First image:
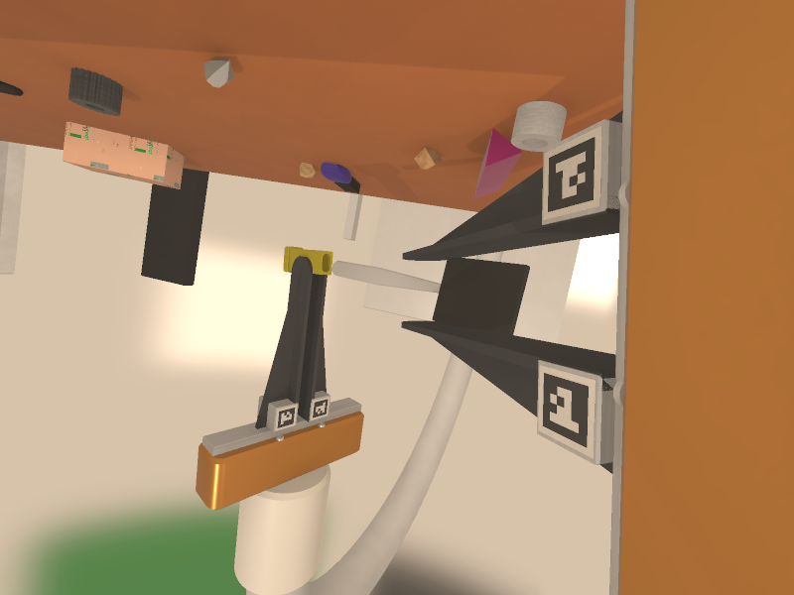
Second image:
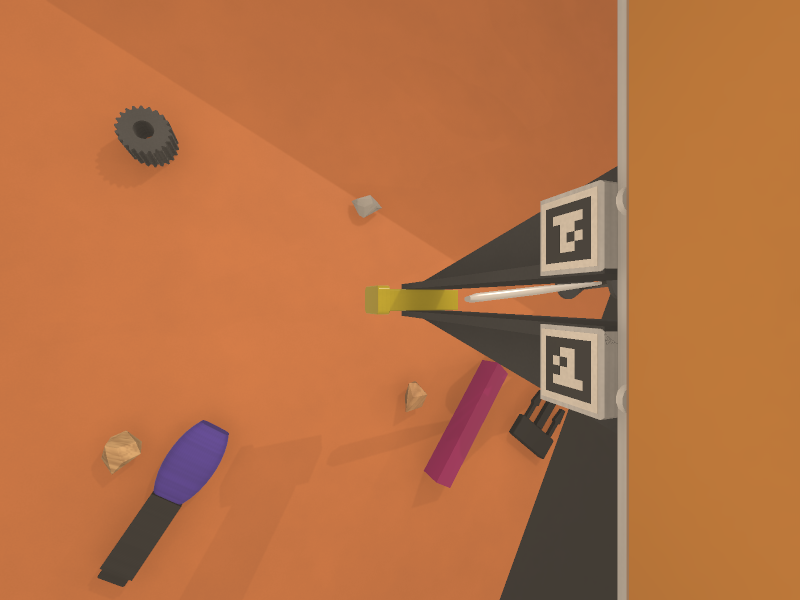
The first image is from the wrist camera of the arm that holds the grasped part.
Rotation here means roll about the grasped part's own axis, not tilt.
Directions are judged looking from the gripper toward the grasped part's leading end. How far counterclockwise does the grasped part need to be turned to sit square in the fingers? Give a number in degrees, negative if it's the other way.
10
